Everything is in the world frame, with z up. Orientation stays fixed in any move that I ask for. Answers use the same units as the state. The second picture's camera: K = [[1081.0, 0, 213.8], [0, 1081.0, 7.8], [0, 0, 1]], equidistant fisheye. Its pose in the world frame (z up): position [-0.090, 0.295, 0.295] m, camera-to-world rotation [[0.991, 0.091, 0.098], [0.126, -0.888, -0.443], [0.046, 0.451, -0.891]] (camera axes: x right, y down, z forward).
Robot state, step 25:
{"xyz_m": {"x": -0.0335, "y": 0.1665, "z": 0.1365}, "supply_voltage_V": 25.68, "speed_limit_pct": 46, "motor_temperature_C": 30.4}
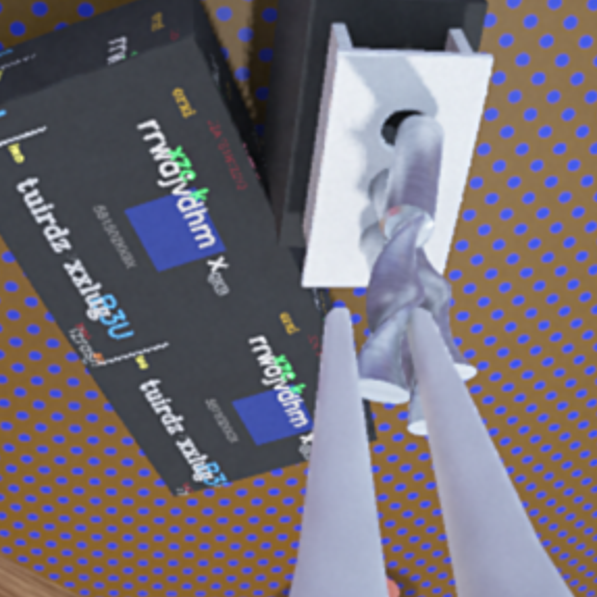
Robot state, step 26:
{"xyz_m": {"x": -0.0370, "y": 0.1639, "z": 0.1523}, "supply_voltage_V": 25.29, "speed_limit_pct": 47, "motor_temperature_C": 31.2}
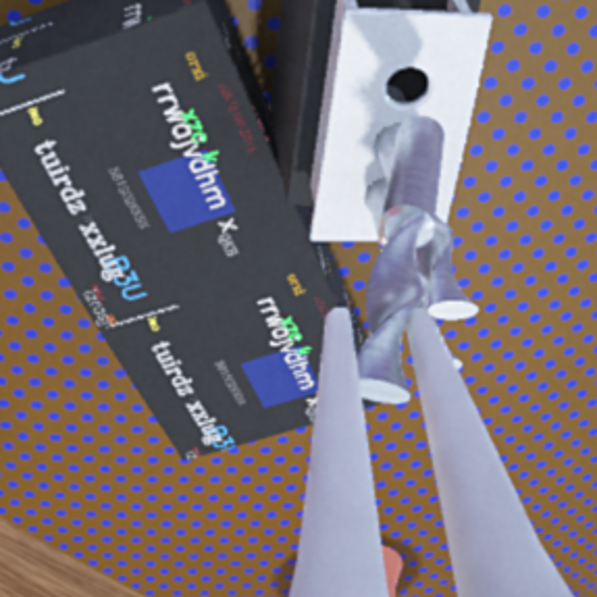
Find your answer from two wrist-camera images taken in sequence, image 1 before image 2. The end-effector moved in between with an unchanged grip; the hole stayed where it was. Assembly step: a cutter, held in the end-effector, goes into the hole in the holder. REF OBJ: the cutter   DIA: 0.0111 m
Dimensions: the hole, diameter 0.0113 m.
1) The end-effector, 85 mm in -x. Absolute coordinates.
{"x": -0.1220, "y": 0.1639, "z": 0.1523}
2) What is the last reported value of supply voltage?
25.29 V
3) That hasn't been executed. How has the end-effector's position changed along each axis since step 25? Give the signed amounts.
{"x": -0.0035, "y": -0.0026, "z": 0.0158}
